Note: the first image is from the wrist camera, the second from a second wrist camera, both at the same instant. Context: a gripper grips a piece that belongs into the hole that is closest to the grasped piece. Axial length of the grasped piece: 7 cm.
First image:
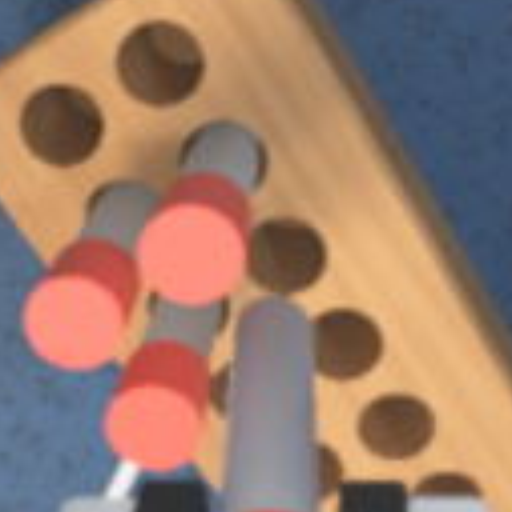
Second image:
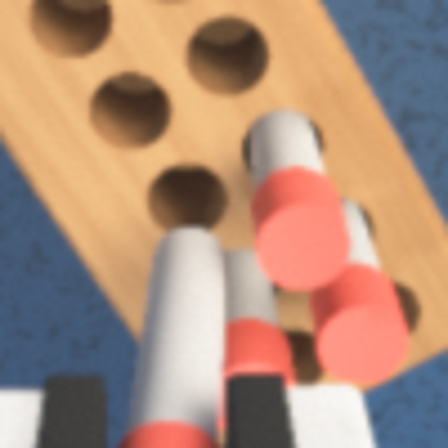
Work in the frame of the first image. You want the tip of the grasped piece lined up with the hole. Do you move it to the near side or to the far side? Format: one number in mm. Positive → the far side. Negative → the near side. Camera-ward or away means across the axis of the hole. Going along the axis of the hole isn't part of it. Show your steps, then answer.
The first image: tip at (273, 327), hole at (284, 256)
The second image: tip at (189, 257), hole at (187, 200)
Let g be the gap along the axis, d the offset away from the first image's camera, and s the offset to the right in the first image
s ≈ -0.1 mm
In the first image it looks 10.4 mm out along the axis: 0.39 g + 0.92 d = 10.4
In the second image it looks 8.9 mm out along the axis: 0.4 g - 0.9 d - 0.15 s = 8.9
Solving: g = 24.4 mm, d = 1.0 mm
Answer: -1.0
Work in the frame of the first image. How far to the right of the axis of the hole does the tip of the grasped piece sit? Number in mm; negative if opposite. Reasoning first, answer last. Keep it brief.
Tip at (273, 327), hole at (284, 256)
Gap along the axis ≈ 24.6 mm
Pushed straight in, it lands at (283, 262)
Its miss has a component of 0.7 px left
Scale that way ≈ 6.1 px/mm
Offset = 0.7 / 6.1 = 0.1 mm
Answer: -0.1
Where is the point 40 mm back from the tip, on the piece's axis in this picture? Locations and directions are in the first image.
(270, 478)
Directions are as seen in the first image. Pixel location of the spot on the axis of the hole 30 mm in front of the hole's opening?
(272, 337)
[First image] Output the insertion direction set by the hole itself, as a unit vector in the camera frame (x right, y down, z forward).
[-0.09, -0.53, 0.84]
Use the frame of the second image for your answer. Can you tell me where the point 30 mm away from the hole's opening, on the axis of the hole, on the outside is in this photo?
(188, 279)
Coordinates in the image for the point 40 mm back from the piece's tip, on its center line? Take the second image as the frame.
(176, 396)
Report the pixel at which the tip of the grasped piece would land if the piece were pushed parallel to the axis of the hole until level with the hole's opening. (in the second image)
(188, 195)
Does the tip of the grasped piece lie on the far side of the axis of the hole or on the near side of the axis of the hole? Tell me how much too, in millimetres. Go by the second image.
near side, 1.0 mm
